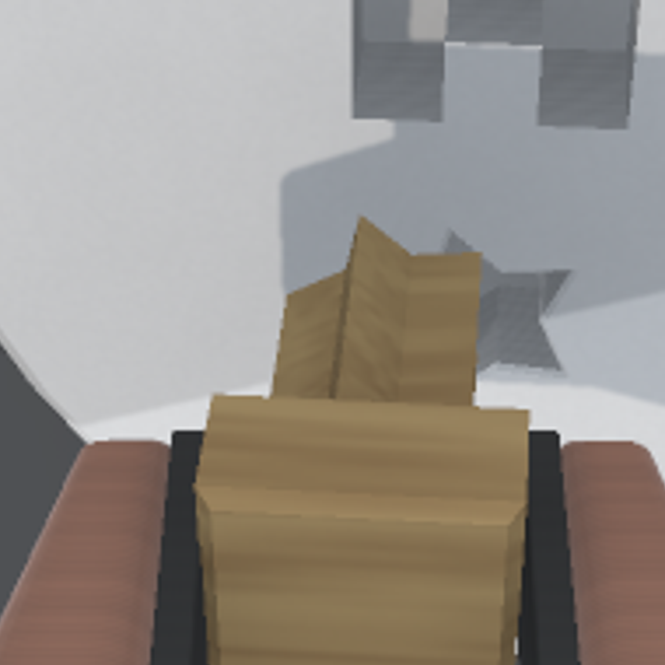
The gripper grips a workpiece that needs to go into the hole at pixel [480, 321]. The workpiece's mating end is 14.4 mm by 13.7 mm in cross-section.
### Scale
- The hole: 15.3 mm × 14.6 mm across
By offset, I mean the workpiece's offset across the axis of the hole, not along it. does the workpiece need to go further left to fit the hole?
no
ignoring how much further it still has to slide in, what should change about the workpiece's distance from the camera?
make it farther
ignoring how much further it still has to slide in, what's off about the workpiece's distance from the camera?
it's too close
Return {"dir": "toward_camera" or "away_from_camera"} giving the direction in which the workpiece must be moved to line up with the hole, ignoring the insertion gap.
{"dir": "away_from_camera"}
